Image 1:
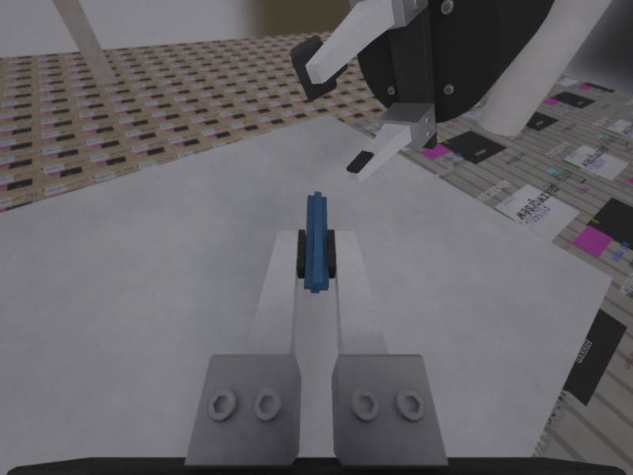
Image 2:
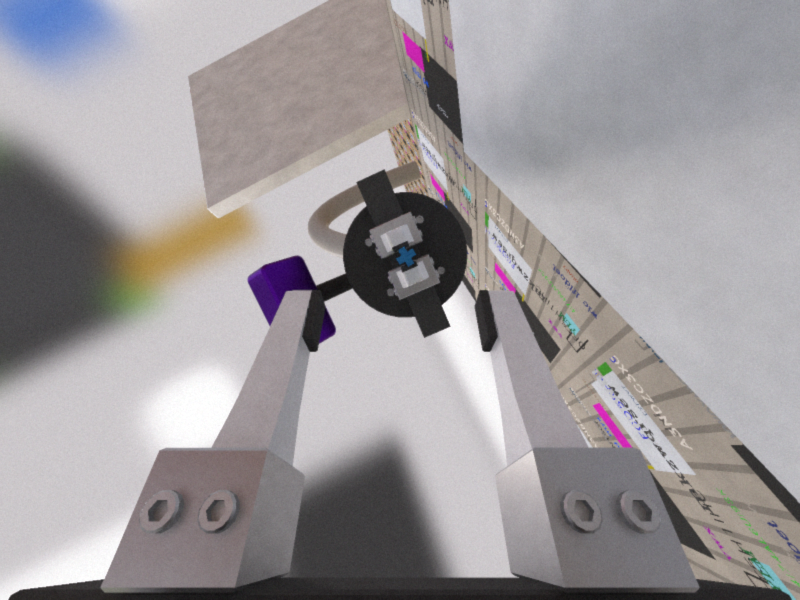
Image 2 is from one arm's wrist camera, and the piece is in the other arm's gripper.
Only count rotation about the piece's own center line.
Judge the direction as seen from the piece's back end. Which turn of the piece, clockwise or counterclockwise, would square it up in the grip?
Counterclockwise
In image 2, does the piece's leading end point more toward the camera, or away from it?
Toward
